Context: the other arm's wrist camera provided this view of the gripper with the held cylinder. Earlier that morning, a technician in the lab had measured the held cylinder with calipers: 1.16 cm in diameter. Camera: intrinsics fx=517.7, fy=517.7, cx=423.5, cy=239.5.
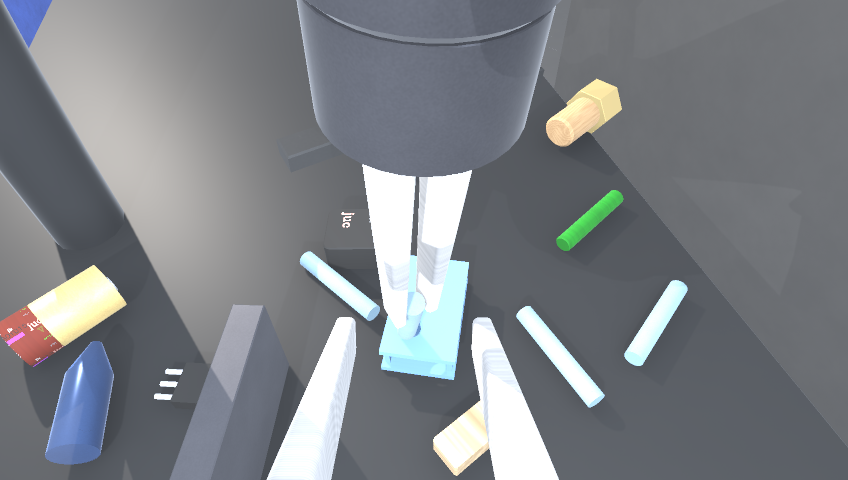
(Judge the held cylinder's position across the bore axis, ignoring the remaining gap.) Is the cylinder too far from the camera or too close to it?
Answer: Too close to the camera, by 3.5 mm.

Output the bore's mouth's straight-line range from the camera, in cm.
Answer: 31.7 cm

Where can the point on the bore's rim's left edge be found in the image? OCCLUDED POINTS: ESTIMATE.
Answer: [401, 327]

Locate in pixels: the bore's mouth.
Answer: [411, 326]

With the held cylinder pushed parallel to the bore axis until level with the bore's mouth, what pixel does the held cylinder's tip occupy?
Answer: [406, 332]

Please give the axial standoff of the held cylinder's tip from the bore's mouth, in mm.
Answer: 2.4 mm

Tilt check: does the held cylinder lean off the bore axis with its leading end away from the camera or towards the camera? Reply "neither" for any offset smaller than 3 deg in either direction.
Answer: away

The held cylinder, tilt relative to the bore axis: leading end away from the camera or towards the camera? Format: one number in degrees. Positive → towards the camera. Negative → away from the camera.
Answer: -22

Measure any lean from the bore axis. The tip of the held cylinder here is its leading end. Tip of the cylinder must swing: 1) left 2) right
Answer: 2

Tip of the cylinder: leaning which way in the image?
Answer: Left

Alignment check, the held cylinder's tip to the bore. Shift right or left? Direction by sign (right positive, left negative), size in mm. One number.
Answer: 2.8

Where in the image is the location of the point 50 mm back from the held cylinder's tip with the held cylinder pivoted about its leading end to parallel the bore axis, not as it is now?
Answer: [403, 278]

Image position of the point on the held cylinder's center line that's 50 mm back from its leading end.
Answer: [410, 312]

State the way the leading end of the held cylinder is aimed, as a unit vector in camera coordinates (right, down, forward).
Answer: [-0.07, 0.34, 0.94]
